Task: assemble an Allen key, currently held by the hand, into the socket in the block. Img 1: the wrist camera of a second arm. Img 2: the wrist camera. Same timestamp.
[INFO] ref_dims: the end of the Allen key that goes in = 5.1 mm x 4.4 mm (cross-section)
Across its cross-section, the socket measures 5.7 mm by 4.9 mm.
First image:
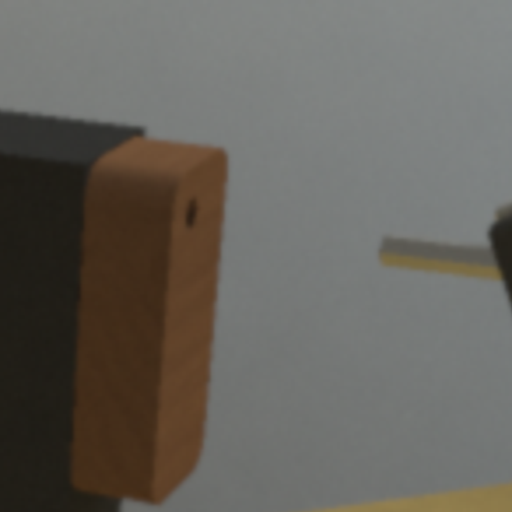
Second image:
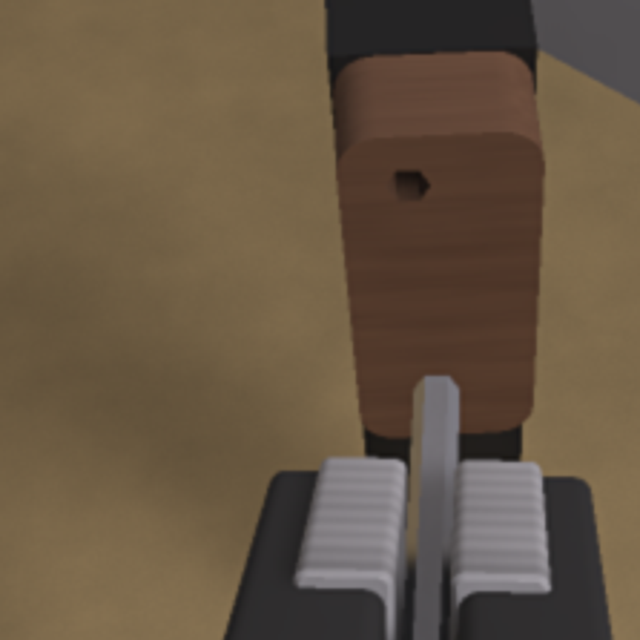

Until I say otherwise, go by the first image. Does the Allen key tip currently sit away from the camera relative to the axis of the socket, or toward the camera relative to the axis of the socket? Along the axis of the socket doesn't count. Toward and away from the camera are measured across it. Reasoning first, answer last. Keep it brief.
The first image: tip at [383, 248], socket at [191, 214]
The second image: tip at [436, 387], socket at [408, 186]
Let g be the gap along the axis, d the offset away from the first image's camera, and s the offset downward in the first image
s ≈ 1.1 mm
In the first image it looks 30.1 mm out along the axis: 0.95 g + 0.31 d = 30.1
In the second image it looks 1.6 mm across the axis (right is positive): 0.95 d - 0.3 s = 1.6
Solving: g = 31.0 mm, d = 2.0 mm
So: Away
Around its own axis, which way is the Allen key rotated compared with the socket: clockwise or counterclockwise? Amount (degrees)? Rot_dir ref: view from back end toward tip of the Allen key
1° clockwise
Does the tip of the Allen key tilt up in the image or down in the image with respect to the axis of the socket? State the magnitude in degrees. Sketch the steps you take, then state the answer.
Tip at [383, 248]
10 mm back along its center line: [446, 256]
If it were straight, that would be at [448, 257]
The difference has a component of 1.0 px up in the image
At about 6.87 px/mm, that's 1.0 / 6.87 = 0.1 mm
Its back end leans asin(0.1 / 10) = 1° that way, so its tip points down in the image
So: 1° down
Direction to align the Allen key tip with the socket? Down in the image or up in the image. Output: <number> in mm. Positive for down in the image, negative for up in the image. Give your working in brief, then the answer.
Tip at [383, 248], socket at [191, 214]
Gap along the axis ≈ 31.0 mm
Pushed straight in, it lands at [194, 221]
Its miss has a component of 7.2 px down in the image
Scale that way ≈ 6.53 px/mm
Offset = 7.2 / 6.53 = 1.1 mm
So: -1.1
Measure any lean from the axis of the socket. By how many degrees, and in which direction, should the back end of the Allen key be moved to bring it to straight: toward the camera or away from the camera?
6°, away from the camera
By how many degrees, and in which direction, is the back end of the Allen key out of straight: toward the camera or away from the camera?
6°, toward the camera
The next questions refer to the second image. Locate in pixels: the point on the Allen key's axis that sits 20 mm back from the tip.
[431, 527]
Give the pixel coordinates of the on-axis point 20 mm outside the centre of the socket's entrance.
[416, 305]
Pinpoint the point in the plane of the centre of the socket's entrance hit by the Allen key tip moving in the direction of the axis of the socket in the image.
[421, 195]
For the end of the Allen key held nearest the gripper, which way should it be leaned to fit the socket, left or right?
right
